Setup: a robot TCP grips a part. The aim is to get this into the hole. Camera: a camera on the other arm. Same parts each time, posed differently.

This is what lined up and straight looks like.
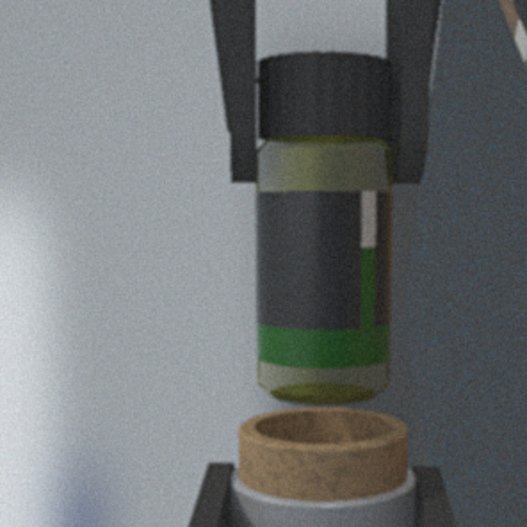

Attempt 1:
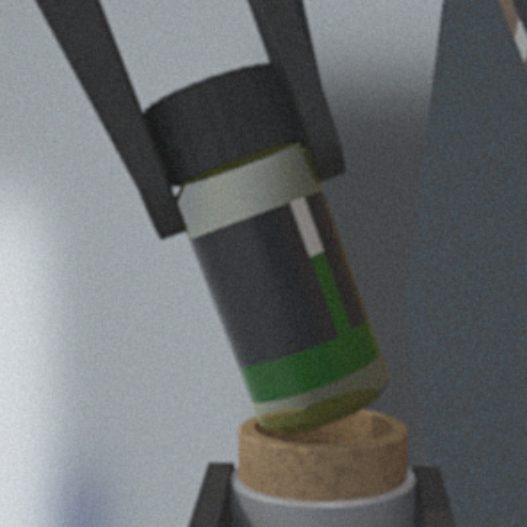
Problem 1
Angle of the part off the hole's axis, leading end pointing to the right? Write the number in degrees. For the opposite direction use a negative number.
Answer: 20
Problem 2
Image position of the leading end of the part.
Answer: (328,410)
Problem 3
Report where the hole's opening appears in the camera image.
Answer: (323,425)

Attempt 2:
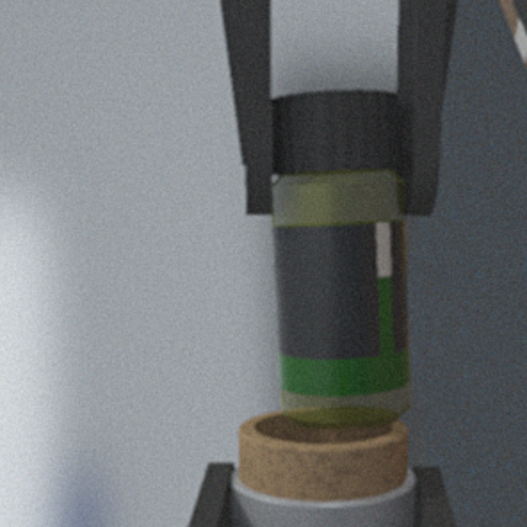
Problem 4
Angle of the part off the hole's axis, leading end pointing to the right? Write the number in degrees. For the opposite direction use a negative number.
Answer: 3
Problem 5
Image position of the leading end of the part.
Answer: (346,417)
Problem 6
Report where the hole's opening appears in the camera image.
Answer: (323,425)

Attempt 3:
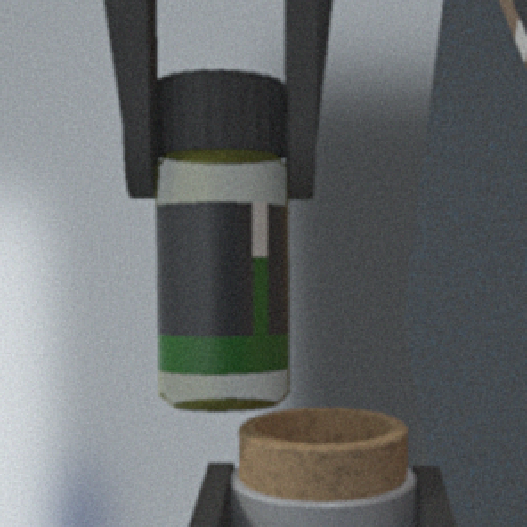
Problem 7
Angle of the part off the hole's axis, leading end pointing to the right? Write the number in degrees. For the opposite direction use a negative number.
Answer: 0
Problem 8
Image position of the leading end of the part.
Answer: (225,404)
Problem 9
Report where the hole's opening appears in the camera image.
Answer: (323,425)

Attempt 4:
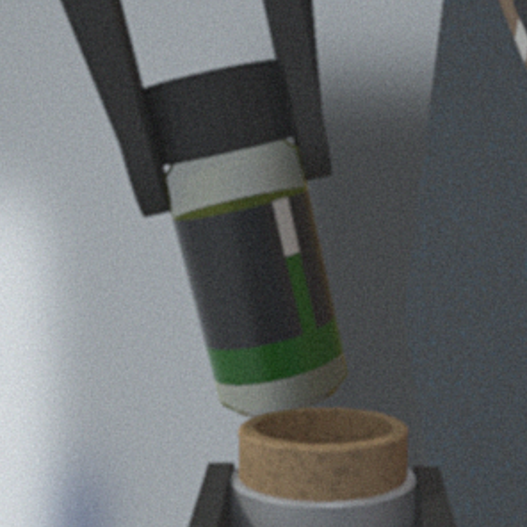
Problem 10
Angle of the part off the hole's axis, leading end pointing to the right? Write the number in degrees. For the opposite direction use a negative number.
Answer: 13
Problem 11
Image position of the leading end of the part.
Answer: (286,395)
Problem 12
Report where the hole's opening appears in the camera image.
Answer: (323,425)
